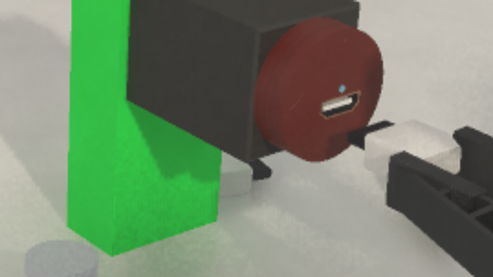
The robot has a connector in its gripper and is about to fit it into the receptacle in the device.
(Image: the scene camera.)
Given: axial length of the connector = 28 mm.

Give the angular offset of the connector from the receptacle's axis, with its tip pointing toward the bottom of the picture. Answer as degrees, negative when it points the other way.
+1
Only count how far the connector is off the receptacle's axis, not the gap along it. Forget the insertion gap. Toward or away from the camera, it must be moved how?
Toward the camera
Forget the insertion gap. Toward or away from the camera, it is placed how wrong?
Too far away from the camera
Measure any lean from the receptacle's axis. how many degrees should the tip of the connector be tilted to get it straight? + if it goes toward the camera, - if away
+5°
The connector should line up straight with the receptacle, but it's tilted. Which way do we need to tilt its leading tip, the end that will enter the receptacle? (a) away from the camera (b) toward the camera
b
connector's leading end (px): (365, 133)
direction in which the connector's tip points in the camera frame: [-0.53, -0.31, 0.79]
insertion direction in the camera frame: [-0.58, -0.35, 0.74]
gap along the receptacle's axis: 10.4 mm
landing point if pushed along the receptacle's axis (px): (338, 120)
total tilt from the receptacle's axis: 5°
